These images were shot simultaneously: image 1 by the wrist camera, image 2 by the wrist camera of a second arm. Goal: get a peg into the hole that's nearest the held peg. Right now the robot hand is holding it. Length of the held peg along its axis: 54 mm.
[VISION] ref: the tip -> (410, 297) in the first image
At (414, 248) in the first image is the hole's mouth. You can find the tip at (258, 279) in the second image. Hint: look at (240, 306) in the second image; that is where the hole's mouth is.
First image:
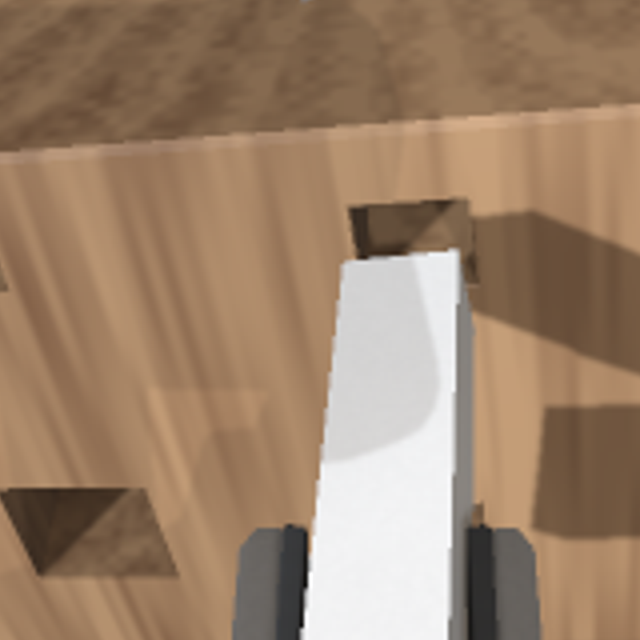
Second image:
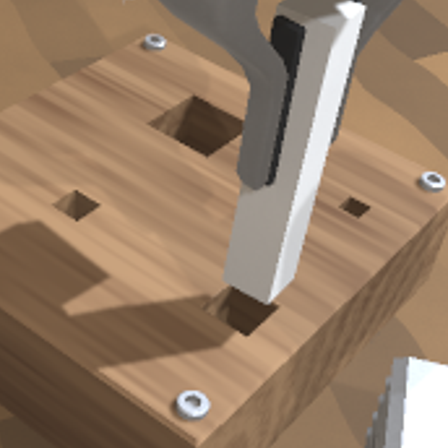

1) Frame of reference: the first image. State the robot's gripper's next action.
Twist the peg 4° clockwise, as seen from its back end. Move the peg 2 mm to the far side. Then guide it straight in.
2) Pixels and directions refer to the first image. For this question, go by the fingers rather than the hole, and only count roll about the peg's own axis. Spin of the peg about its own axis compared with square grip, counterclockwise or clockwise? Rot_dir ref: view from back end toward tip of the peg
counterclockwise
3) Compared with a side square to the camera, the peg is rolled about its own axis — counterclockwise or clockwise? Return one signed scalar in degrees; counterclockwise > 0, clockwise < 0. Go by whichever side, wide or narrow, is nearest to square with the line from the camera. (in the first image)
12
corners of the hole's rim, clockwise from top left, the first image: (349, 208), (468, 199), (477, 285), (364, 293)
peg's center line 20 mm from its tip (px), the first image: (399, 482)
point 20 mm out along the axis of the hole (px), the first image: (412, 414)
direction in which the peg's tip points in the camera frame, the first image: [0.05, -0.61, 0.79]
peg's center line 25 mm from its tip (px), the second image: (284, 167)
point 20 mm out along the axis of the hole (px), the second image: (256, 226)
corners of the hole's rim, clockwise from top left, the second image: (201, 307), (234, 279), (279, 306), (246, 336)
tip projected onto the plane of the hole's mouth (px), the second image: (250, 313)
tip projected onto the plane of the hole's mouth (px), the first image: (411, 228)
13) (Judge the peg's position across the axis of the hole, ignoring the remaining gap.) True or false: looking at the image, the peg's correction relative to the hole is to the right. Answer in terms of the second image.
False
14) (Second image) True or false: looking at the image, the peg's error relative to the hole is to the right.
True
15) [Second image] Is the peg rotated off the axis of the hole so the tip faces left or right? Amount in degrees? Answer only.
left, 1°
